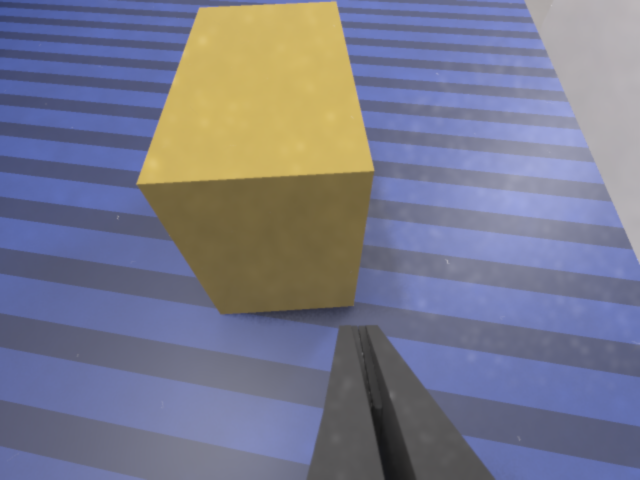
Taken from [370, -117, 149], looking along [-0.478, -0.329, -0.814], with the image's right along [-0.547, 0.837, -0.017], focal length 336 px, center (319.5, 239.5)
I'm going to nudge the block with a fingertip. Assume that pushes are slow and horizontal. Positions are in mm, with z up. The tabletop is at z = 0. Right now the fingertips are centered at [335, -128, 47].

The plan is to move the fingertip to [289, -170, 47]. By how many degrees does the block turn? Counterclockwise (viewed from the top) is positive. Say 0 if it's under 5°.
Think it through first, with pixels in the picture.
The push goes from [357, 341] to [322, 193].
In the picture, it goes mostly up.
The center of mass is at [277, 159]. Projected to the push's height, it's at [276, 153].
The push's line passes right of the center of mass.
Pushing up, right of the center of mass, turns it counterclockwise.
Answer: 7
